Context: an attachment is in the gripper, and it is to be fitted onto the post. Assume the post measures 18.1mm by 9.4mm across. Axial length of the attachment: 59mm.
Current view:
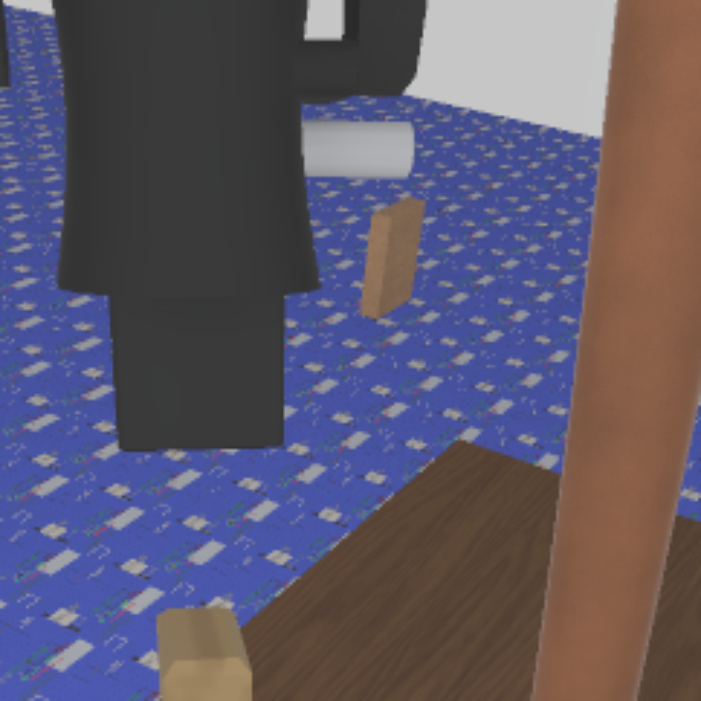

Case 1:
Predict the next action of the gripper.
It's lined up and straight, so slide it straight on.

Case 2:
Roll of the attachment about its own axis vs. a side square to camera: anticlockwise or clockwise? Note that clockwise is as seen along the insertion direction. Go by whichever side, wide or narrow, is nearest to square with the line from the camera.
Anticlockwise

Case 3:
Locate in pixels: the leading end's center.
[193, 423]

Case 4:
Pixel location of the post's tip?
[201, 632]

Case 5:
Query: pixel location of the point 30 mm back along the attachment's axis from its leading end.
[182, 90]

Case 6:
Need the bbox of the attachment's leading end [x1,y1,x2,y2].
[115, 400, 285, 452]

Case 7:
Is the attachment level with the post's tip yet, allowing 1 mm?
No

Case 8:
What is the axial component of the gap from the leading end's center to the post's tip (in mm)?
23.1 mm

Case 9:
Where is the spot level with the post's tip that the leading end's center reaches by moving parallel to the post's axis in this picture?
[199, 631]

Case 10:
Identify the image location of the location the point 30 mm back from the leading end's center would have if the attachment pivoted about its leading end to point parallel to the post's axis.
[183, 90]
